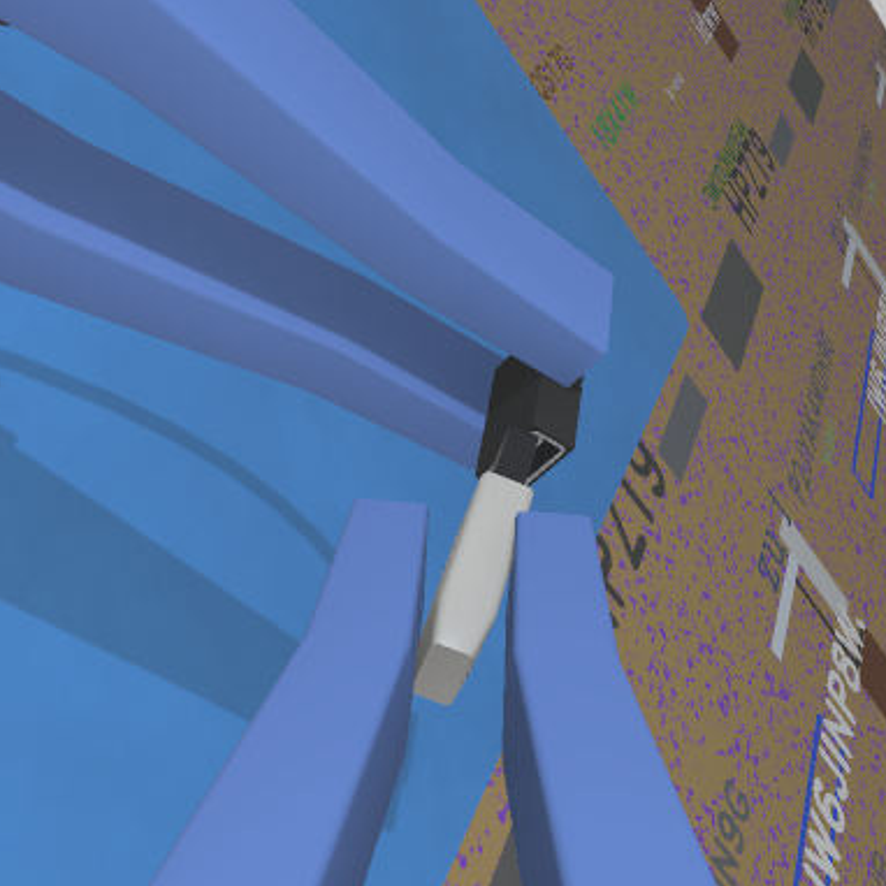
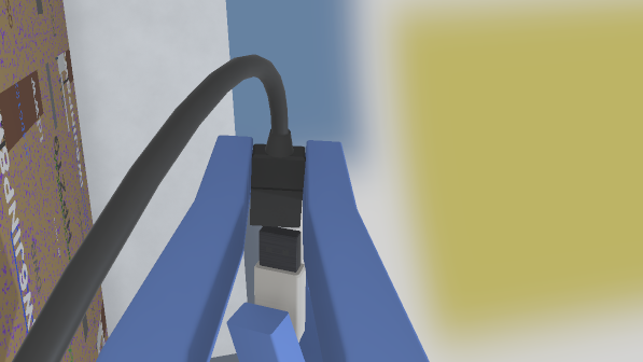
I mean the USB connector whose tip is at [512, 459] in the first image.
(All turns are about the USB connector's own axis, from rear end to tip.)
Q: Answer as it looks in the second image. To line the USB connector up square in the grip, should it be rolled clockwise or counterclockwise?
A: clockwise
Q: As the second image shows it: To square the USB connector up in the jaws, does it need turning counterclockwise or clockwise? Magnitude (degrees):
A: 14° clockwise
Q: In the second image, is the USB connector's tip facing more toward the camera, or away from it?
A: toward
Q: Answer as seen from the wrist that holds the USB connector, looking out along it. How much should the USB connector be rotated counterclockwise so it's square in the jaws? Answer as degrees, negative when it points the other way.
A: 14
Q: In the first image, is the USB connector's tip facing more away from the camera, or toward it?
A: away
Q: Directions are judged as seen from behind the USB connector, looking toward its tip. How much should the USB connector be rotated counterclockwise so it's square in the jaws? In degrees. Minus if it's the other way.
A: 14
